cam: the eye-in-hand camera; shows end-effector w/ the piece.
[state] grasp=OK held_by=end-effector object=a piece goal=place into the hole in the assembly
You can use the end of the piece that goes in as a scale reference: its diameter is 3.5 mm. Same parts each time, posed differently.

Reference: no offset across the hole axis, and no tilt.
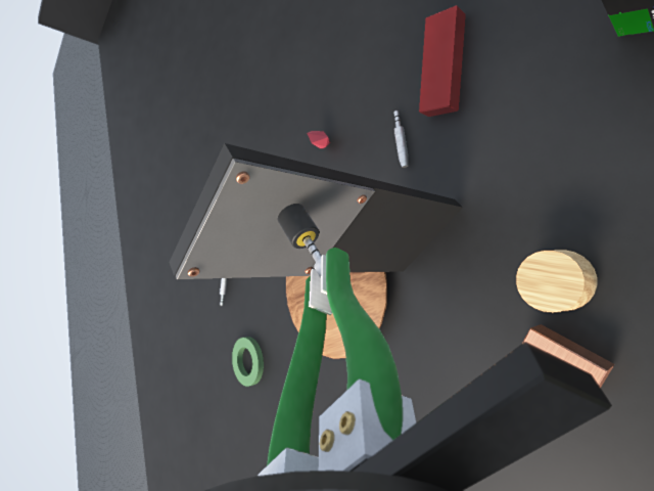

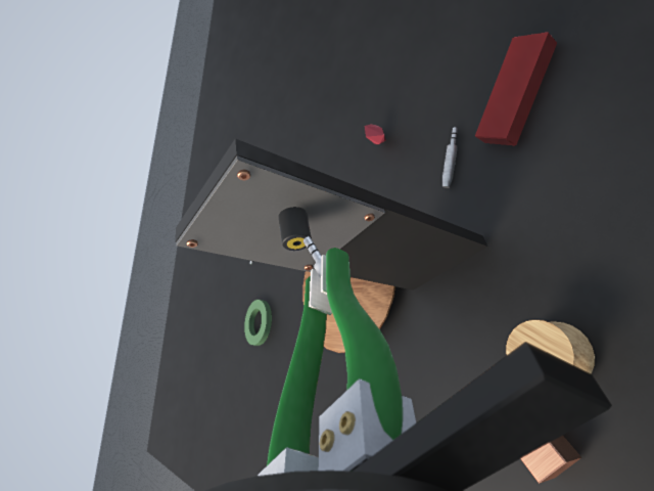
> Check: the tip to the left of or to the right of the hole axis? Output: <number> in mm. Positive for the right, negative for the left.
4.3
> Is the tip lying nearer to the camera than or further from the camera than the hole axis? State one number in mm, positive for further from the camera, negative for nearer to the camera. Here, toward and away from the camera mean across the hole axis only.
-5.3
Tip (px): [306, 238]
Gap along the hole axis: 1.8 mm

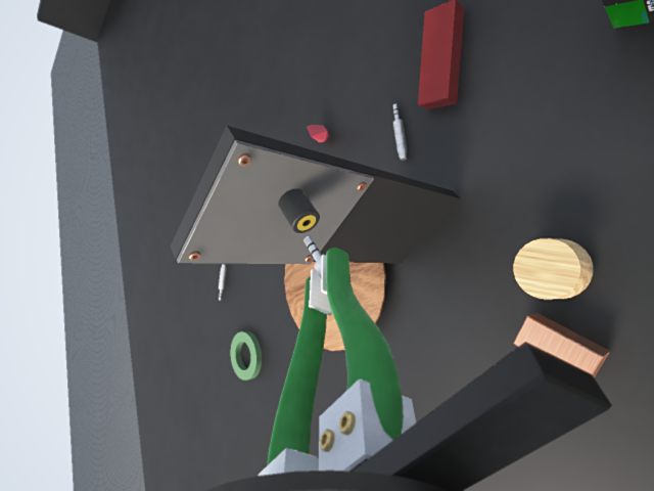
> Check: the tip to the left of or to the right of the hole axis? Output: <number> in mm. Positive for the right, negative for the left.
-3.5
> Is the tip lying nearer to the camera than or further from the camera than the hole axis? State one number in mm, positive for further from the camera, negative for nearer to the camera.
0.8
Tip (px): [306, 238]
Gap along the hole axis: 6.0 mm

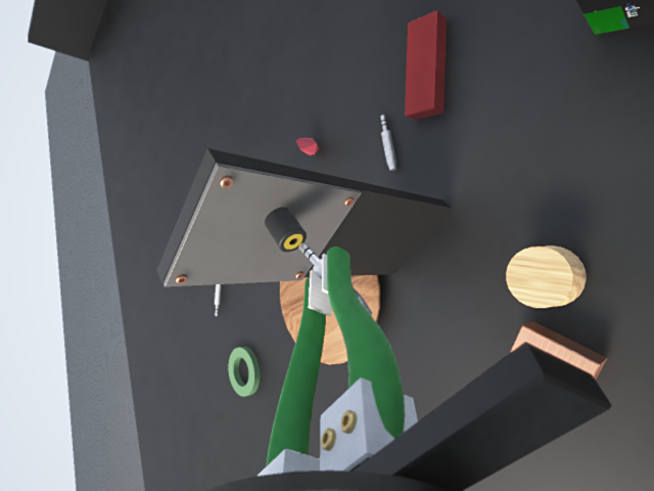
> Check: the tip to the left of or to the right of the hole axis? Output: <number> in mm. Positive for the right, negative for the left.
2.0
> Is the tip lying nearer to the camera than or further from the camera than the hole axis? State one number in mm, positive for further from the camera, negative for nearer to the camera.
2.3
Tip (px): [301, 245]
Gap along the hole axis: 2.2 mm

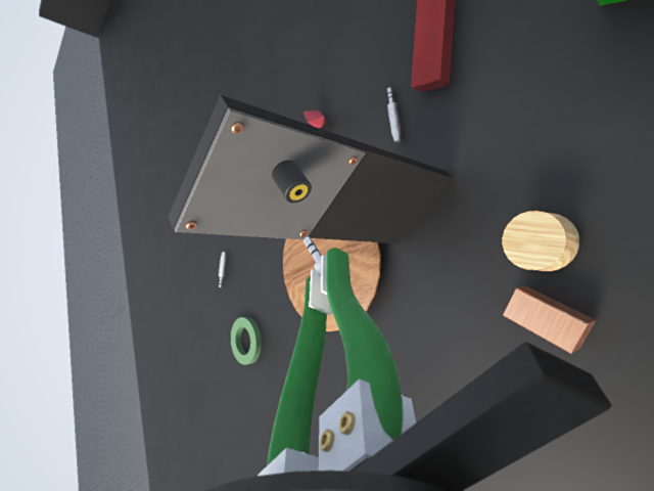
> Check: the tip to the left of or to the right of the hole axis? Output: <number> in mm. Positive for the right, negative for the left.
-8.2
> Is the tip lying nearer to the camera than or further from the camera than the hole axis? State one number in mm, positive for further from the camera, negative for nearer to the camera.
3.0
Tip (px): [306, 238]
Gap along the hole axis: 20.9 mm

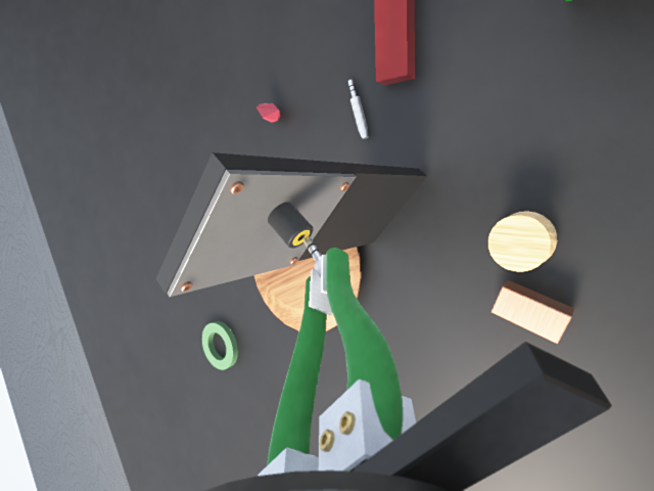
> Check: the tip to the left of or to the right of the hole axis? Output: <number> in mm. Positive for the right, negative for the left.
1.3
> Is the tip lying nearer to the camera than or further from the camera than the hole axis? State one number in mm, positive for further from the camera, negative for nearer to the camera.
3.5
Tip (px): [306, 238]
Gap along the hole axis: 0.4 mm

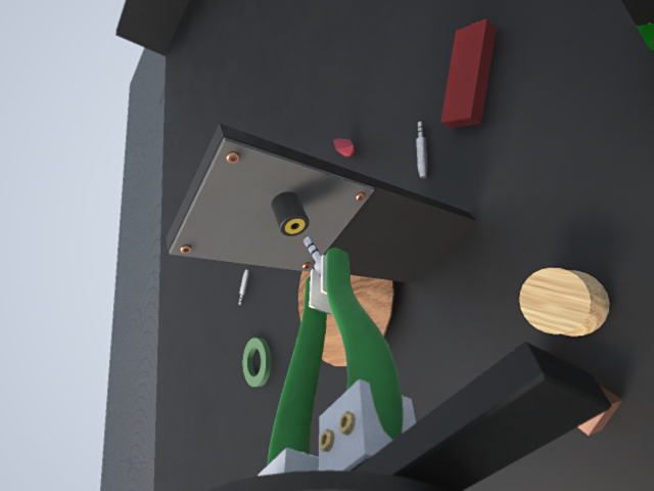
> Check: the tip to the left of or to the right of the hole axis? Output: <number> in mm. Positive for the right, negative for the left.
2.4
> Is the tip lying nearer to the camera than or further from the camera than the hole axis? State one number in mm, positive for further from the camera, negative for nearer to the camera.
2.7
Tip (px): [306, 238]
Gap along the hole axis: 6.7 mm

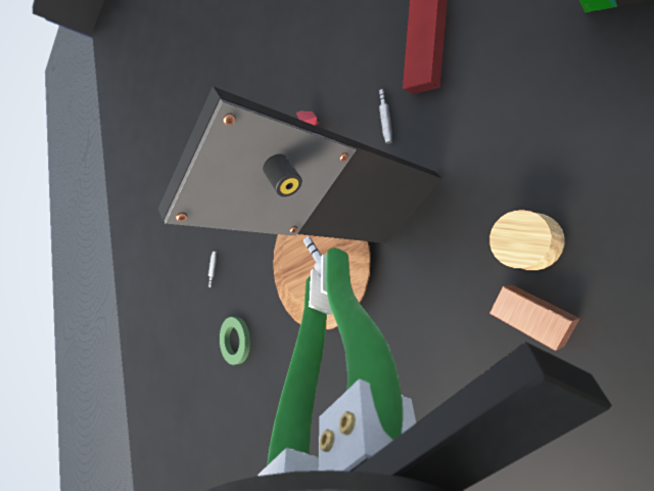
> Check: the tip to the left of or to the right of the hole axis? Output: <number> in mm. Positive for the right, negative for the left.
-6.2
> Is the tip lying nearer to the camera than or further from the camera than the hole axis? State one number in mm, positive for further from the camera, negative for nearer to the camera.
4.2
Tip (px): [306, 238]
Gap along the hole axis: 25.9 mm
